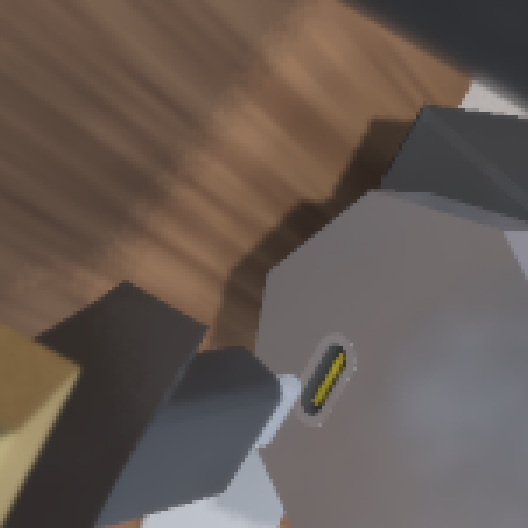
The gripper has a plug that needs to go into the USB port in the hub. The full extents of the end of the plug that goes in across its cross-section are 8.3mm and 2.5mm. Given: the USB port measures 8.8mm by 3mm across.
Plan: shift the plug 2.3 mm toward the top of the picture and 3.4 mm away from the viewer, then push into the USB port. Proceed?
No. Swing the plug's back end 3° toward the top of the picture and 5° away from the viewer, pivoting on its tip. Then make that move, and slide it straight in.
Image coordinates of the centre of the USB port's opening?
(323, 379)
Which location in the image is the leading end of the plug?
(277, 409)
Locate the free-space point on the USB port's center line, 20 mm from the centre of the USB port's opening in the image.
(177, 398)
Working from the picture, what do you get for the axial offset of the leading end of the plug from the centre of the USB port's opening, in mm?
10.9
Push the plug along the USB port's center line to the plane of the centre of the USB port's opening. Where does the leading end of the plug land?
(351, 398)
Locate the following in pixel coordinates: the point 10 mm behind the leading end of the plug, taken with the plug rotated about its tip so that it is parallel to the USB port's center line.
(200, 420)
